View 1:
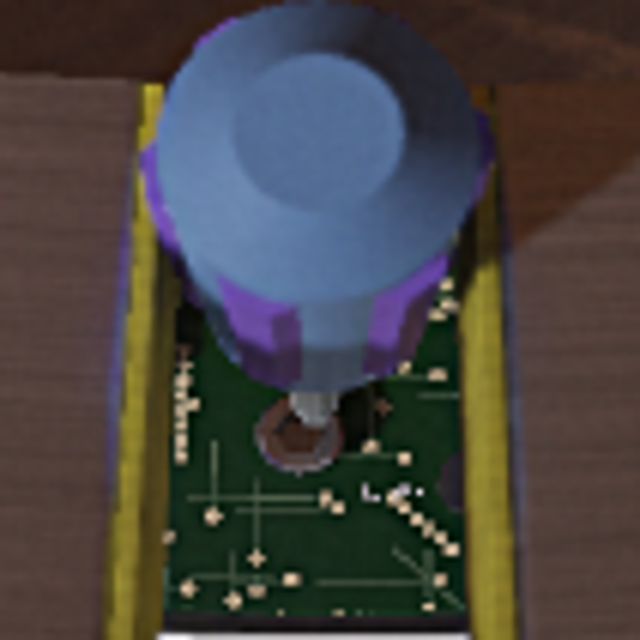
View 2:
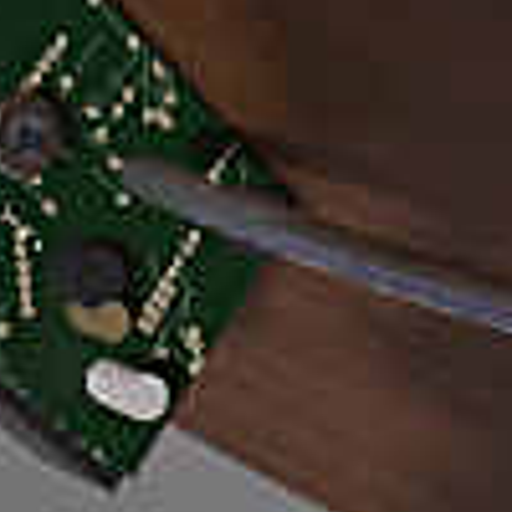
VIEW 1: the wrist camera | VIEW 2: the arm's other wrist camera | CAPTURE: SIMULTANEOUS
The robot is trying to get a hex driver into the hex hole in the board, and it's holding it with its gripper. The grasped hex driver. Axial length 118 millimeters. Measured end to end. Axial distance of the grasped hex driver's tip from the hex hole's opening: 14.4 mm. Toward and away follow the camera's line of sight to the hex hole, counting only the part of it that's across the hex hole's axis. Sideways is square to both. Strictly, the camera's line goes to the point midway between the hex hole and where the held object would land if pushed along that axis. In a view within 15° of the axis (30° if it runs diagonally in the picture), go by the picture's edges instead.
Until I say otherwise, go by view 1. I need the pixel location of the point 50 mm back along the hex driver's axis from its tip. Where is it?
(316,341)
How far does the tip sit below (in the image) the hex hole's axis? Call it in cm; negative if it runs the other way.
-0.05
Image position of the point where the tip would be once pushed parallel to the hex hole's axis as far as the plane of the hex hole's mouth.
(319,427)
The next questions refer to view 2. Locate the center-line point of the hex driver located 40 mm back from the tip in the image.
(465,290)
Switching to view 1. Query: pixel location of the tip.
(315,407)
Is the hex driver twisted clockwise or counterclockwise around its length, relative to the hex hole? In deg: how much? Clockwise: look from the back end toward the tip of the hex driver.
Unclear from this view: probably between 10° clockwise and 22° counterclockwise. I'd look again from closer, or from another side.
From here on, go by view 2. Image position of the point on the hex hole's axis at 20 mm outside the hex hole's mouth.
(156,177)
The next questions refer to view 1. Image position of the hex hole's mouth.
(299,432)
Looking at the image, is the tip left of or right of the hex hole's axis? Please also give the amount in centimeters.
Right, 0.18 cm
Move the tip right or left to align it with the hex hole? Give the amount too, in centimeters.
Left, 0.18 cm
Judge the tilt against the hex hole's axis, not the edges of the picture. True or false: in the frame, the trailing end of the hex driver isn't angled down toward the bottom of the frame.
False
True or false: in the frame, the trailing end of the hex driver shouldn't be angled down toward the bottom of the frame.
True
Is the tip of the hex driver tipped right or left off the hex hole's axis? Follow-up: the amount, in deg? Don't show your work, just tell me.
Left, 1°
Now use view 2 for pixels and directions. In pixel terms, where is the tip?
(134,174)
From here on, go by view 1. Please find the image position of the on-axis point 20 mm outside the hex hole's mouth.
(292,404)
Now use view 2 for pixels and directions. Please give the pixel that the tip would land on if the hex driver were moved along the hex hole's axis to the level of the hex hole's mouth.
(42,146)
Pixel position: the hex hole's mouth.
(27,137)
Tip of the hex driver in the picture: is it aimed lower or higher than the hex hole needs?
higher
